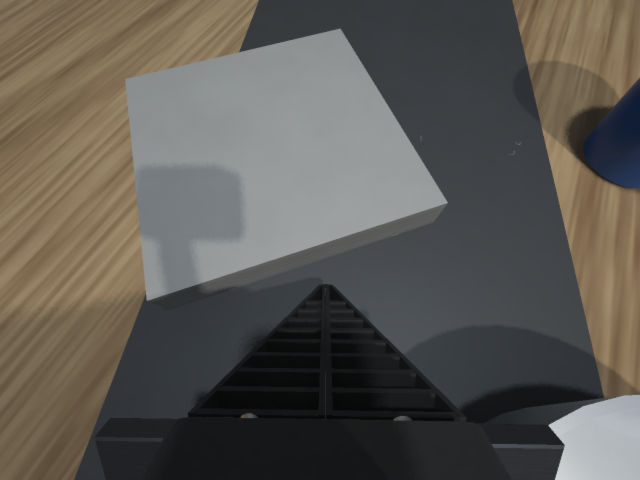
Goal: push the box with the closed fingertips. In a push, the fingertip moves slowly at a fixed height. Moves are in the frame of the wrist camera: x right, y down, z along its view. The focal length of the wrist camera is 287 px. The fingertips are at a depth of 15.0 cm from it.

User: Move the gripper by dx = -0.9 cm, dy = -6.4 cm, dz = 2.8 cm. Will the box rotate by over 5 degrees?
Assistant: Yes

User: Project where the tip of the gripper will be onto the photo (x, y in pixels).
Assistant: [310, 184]

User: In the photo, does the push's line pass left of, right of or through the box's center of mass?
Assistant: Right of it

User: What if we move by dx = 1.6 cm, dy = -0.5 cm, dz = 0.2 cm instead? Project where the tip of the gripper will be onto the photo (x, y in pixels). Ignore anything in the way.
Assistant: [355, 285]

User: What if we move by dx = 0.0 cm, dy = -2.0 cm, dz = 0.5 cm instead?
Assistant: [325, 257]

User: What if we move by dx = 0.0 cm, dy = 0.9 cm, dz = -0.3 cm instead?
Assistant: [326, 313]

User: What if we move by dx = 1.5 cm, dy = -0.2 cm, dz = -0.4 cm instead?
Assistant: [355, 293]
